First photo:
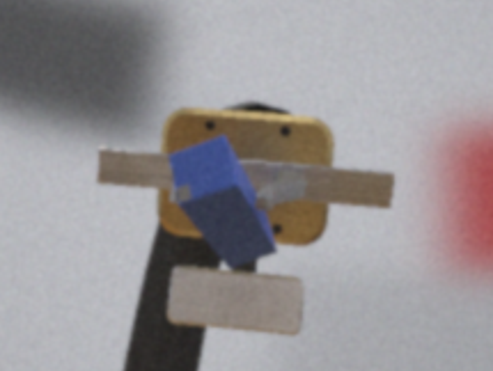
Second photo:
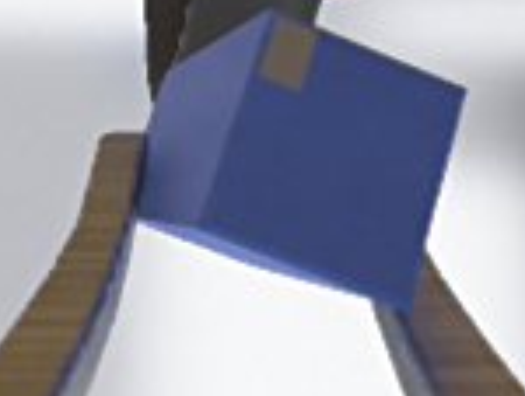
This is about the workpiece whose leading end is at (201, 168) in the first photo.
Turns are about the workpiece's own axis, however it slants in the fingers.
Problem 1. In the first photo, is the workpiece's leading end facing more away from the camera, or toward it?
toward

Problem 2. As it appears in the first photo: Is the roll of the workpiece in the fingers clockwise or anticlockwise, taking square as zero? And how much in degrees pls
anticlockwise, 20 degrees
